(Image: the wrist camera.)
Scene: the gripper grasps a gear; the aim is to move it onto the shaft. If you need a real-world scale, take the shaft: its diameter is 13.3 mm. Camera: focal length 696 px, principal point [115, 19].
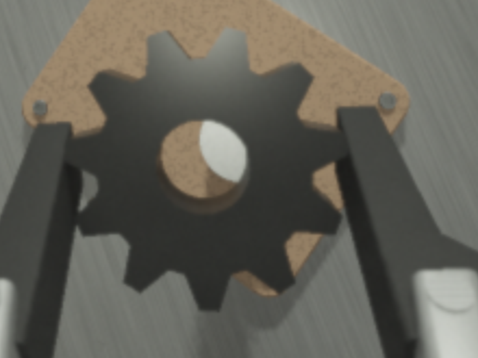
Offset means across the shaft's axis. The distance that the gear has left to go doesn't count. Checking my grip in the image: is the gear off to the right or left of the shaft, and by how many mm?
Left, 6.0 mm

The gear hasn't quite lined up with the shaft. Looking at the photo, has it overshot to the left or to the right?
It has overshot to the left.

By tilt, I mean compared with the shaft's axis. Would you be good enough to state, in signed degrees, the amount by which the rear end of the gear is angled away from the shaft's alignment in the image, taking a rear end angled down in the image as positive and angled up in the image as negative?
+5.1°

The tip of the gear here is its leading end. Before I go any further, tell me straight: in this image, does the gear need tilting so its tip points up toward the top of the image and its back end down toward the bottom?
No

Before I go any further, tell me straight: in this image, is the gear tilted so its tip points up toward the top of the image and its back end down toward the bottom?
Yes

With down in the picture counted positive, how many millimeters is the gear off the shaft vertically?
2.3 mm
